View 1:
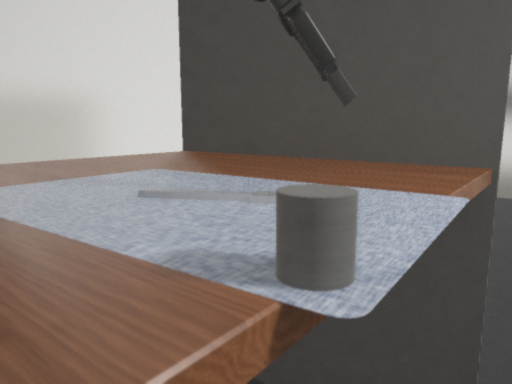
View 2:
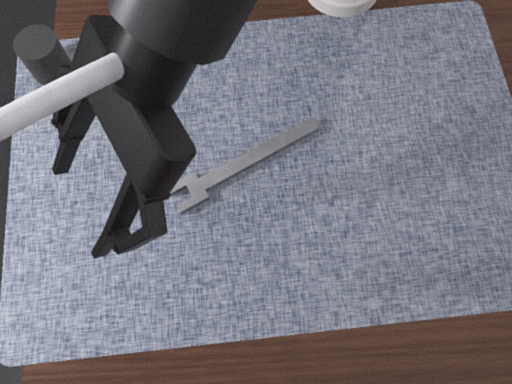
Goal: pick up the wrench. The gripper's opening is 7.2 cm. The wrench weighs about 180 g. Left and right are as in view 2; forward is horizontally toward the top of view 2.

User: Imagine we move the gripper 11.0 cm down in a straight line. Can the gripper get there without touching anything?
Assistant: No.
